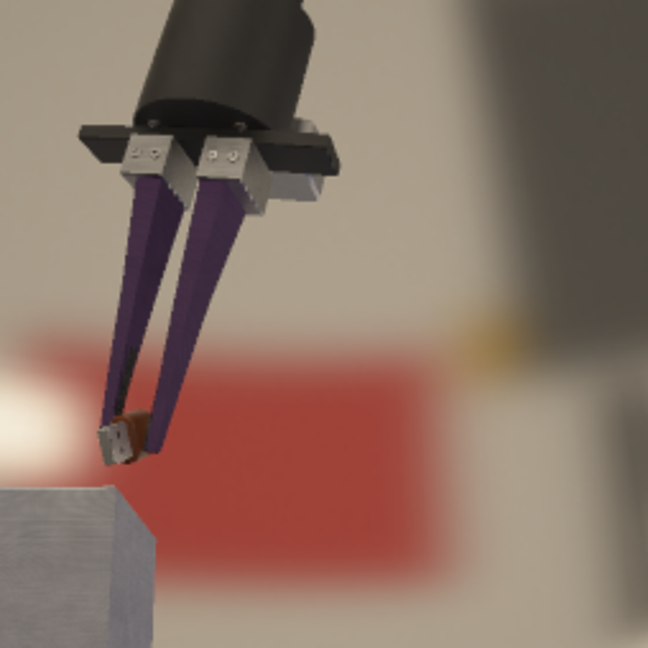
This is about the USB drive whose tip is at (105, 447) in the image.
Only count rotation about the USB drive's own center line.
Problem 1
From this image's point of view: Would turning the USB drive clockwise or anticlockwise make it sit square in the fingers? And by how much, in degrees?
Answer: clockwise, 17 deg
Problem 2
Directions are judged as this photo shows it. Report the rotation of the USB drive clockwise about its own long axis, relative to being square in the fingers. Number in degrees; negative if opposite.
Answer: -17
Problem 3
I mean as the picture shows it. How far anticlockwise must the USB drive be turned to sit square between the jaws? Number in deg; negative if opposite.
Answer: -17
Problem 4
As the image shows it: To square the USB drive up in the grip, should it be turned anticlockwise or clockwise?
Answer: clockwise
